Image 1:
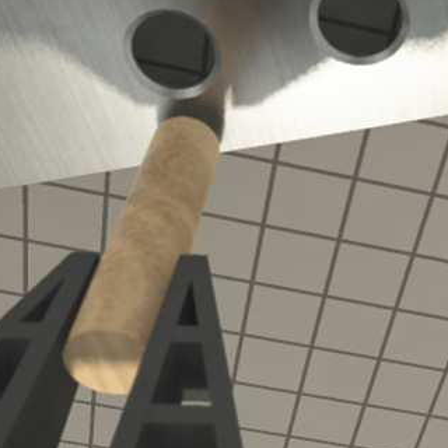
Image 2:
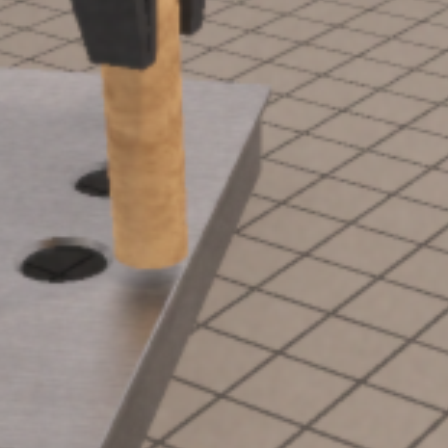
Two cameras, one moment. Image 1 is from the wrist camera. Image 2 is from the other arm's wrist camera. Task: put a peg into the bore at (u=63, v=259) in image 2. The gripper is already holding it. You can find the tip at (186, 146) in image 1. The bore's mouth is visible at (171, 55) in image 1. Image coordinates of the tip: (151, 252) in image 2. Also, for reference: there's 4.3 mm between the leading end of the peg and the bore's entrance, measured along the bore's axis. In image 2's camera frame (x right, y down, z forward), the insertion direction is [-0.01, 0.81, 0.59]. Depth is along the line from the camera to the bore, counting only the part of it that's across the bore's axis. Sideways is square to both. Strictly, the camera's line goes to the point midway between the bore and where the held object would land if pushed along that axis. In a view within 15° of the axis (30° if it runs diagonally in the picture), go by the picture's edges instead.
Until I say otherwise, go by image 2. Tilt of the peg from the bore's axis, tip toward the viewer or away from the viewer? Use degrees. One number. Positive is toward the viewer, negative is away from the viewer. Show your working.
Tip at (151, 252)
30 mm back along its center line: (142, 96)
If it were straight, that would be at (142, 96)
The difference has a component of 0.0 px toward the viewer
At about 2.13 px/mm, that's 0.0 / 2.13 = 0.0 mm
Its back end leans asin(0.0 / 30) = 0° that way
So: 0
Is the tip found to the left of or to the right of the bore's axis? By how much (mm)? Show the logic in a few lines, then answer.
Tip at (151, 252), bore at (63, 259)
Gap along the axis ≈ 4.3 mm
Pushed straight in, it lands at (152, 272)
Its miss has a component of 87.9 px to the right
Scale that way ≈ 5.3 px/mm
Offset = 87.9 / 5.3 = 16.6 mm
So: right, 16.6 mm
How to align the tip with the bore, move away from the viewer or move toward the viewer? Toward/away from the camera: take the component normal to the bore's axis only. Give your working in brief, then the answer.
Image 2: tip at (151, 252), bore at (63, 259)
Image 1: tip at (186, 146), bore at (171, 55)
Let g be the gap along the axis, d the offset away from image 2's camera, and s the offset to the right in image 2
s ≈ 16.6 mm
In image 2 it looks 0.1 mm out along the axis: 0.89 g + 0.45 d - 0.01 s = 0.1
In image 1 it looks 15.5 mm out along the axis: 0.5 g - 0.73 d + 0.47 s = 15.5
Solving: g = 4.2 mm, d = -7.7 mm
So: away
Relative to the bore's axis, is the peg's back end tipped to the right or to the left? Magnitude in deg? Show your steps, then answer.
Tip at (151, 252)
30 mm back along its center line: (142, 96)
If it were straight, that would be at (142, 96)
The difference has a component of 0.0 px to the left
At about 5.75 px/mm, that's 0.0 / 5.75 = 0.0 mm
Its back end leans asin(0.0 / 30) = 0° that way
So: 0°
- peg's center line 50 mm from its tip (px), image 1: (127, 312)
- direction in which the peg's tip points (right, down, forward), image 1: [0.01, -0.61, 0.80]
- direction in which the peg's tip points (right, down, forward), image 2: [-0.01, 0.81, 0.59]
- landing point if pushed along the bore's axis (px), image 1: (190, 135)
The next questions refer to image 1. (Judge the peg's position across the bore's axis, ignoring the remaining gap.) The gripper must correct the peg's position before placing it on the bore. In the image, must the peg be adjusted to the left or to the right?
To the left
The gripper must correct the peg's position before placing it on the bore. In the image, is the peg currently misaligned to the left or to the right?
To the right
